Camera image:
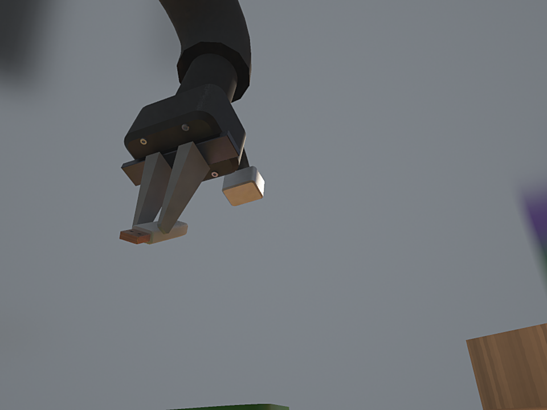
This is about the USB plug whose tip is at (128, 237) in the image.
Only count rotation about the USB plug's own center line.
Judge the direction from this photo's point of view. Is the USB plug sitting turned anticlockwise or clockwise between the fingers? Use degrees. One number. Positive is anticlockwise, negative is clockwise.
-27
